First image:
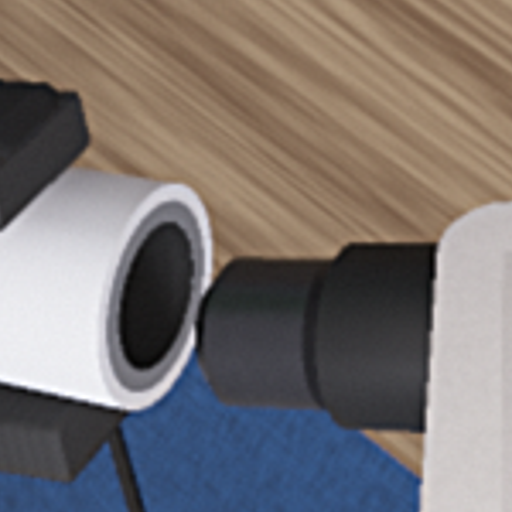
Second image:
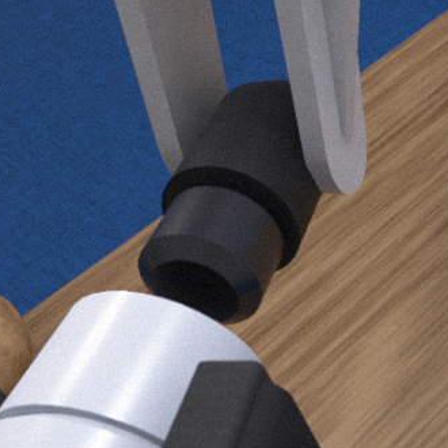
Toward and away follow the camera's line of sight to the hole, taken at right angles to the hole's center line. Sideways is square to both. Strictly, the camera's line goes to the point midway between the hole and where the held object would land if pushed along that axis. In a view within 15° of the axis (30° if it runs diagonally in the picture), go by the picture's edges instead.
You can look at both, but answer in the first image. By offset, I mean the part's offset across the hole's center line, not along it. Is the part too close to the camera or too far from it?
Too close

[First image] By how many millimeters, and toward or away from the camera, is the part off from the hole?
1.8 mm toward the camera.

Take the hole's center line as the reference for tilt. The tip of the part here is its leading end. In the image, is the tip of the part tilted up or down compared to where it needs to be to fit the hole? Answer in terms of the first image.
down

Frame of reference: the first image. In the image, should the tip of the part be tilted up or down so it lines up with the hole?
up

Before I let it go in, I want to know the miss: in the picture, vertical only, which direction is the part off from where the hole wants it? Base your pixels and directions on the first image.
Down

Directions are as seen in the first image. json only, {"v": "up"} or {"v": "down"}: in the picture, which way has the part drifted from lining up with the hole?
{"v": "down"}

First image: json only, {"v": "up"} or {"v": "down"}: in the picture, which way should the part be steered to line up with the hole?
{"v": "up"}
